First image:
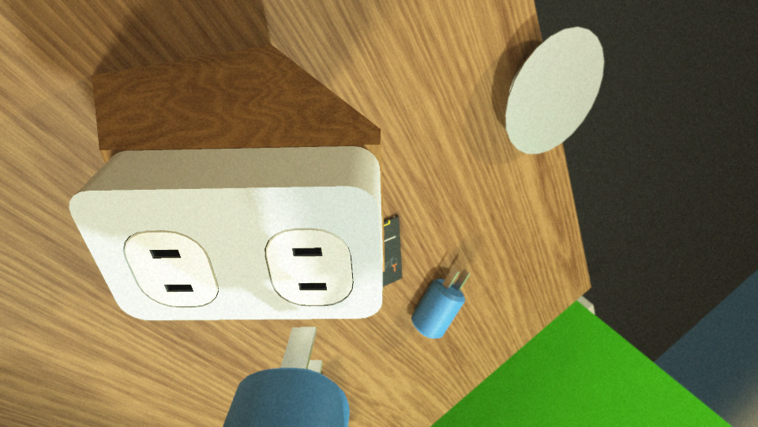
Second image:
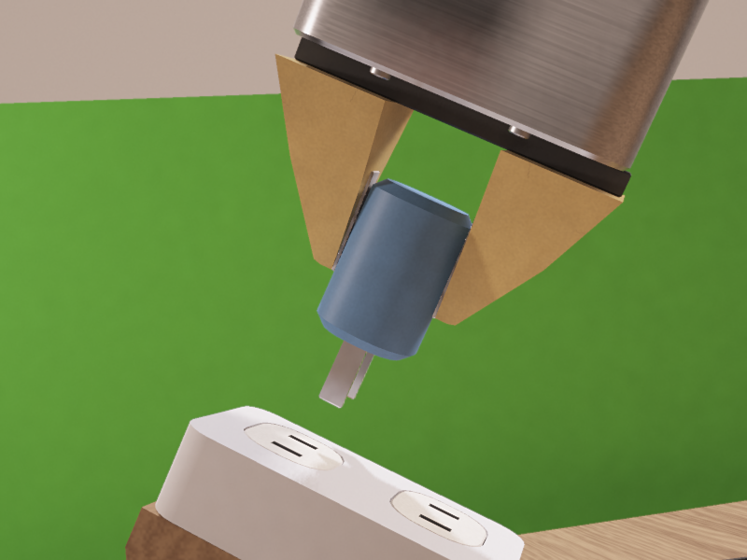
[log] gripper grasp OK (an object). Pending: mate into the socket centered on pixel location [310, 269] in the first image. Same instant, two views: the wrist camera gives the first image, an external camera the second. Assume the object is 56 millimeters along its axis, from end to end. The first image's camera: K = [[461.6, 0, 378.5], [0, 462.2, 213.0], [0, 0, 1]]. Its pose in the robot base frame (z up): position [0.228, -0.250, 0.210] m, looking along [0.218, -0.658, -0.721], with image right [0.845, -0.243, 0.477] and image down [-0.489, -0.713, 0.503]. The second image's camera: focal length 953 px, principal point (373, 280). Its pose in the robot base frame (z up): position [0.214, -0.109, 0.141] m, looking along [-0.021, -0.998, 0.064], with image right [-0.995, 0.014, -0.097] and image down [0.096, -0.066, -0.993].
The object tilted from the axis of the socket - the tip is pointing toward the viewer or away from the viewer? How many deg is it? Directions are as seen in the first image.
4 degrees away
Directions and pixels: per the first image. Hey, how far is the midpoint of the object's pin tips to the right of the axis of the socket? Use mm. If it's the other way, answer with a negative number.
3.2
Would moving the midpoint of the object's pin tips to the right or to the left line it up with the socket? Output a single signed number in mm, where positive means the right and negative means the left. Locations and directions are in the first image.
-3.2
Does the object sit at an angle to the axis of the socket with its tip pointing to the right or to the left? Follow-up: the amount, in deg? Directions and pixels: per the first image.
3 degrees right
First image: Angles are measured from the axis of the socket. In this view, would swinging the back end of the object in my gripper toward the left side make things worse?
Yes
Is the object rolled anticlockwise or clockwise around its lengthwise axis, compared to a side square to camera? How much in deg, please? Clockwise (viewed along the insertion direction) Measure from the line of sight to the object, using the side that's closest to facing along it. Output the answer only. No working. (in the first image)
18 degrees anticlockwise
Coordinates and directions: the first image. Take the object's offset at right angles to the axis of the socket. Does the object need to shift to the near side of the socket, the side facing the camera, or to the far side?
near
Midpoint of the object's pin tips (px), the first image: (308, 345)
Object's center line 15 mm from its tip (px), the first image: (296, 391)
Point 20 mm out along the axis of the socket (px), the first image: (298, 327)
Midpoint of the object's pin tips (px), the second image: (336, 398)
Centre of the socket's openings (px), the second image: (295, 445)
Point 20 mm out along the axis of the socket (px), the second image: (327, 369)
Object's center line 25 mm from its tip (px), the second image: (376, 310)
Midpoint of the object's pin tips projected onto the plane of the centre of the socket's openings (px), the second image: (319, 438)
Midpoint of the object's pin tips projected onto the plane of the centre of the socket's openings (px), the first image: (313, 313)
